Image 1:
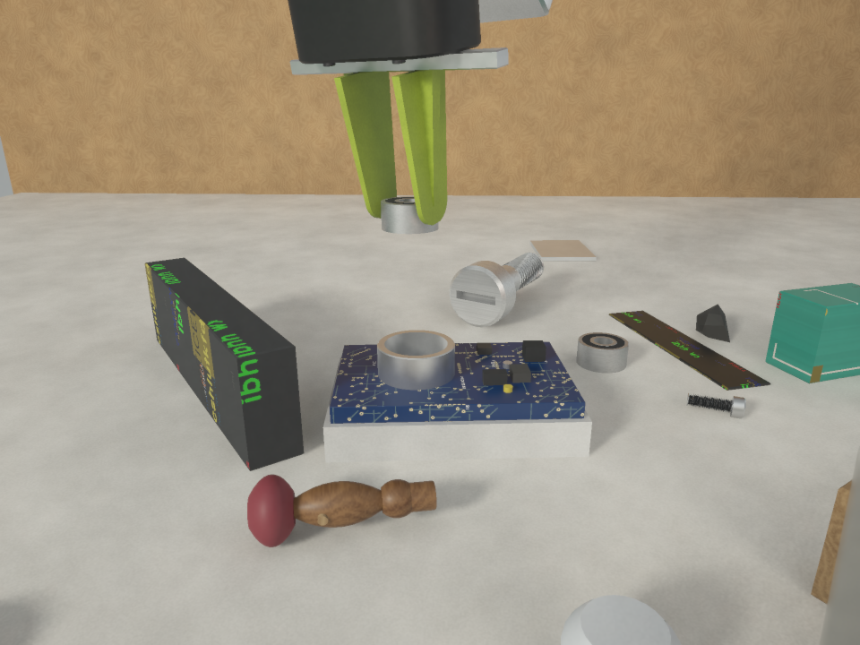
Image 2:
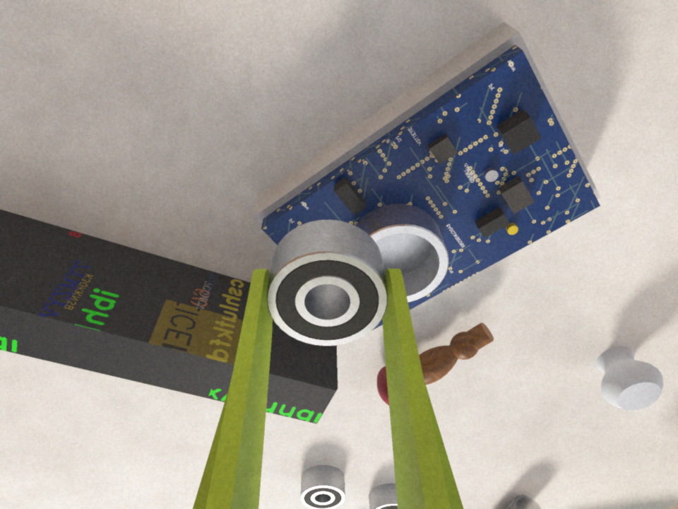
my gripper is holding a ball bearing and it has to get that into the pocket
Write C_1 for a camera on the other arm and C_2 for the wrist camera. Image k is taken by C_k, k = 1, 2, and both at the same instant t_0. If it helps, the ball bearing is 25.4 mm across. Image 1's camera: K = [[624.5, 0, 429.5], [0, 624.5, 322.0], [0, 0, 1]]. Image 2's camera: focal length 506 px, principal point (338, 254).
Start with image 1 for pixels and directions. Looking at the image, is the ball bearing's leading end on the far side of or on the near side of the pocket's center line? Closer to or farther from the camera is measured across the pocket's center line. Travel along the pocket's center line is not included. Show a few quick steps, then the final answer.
Image 1: leading end at (410, 228), pocket at (416, 343)
Image 2: leading end at (327, 267), pocket at (399, 266)
Let g be the gap along the axis, d the offset away from image 1's camera, and s the offset to the right in image 1
s ≈ -2.0 mm
In image 1 it looks 51.3 mm out along the axis: 0.93 g + 0.37 d = 51.3
In image 2 it looks -3.1 mm out along the axis: 0.6 g - 0.74 d - 0.3 s = -3.1
Solving: g = 40.2 mm, d = 37.6 mm
So: far side
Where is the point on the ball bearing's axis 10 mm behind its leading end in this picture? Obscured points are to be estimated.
(409, 205)
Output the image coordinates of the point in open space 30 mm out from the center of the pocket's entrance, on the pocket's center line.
(415, 273)
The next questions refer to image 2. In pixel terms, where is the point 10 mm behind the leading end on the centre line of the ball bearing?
(327, 295)
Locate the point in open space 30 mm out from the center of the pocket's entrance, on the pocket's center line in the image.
(412, 329)
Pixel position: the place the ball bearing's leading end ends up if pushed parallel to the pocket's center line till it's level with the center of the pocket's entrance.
(326, 187)
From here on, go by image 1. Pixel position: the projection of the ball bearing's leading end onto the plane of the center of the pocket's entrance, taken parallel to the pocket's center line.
(411, 313)
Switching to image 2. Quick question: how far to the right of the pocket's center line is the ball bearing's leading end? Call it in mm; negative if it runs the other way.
-19.3
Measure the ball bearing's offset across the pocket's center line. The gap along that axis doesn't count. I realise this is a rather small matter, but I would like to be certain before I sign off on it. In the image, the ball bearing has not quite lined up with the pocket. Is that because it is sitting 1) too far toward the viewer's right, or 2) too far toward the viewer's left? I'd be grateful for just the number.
2
